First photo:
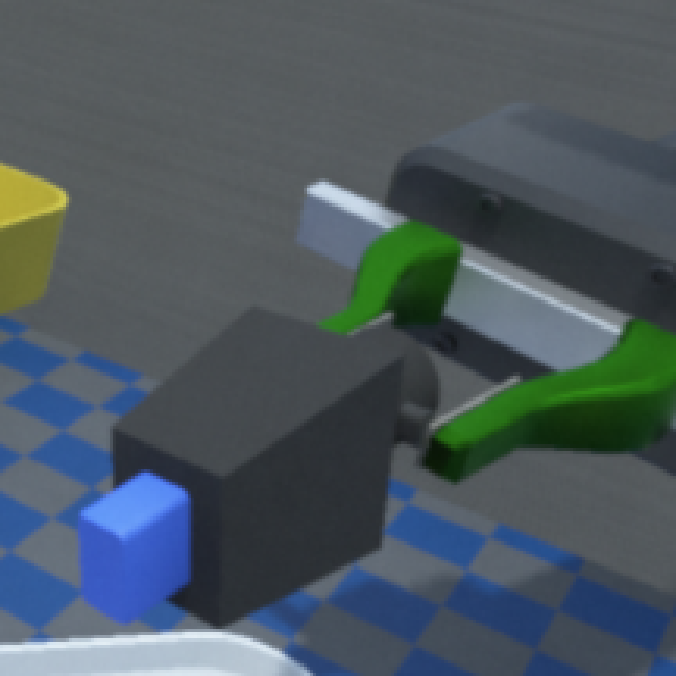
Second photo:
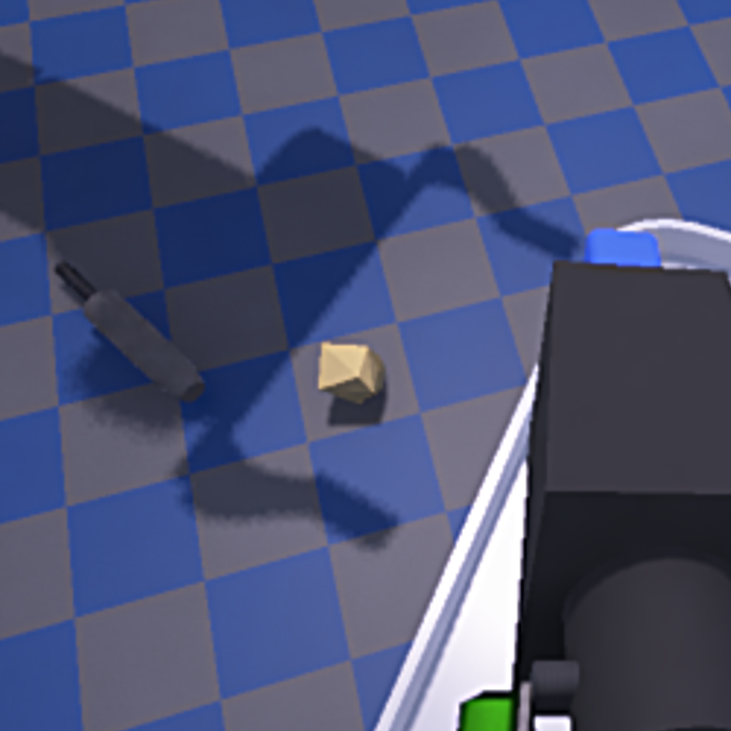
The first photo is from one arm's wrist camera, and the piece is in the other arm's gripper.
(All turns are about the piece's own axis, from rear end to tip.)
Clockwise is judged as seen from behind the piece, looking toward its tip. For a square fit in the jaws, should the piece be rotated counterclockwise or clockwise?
counterclockwise
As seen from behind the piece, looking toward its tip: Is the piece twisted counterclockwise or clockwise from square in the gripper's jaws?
clockwise
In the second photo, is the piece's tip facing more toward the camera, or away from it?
away
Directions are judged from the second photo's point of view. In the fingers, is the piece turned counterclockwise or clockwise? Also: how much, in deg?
clockwise, 9°
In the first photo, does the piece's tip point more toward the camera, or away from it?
toward
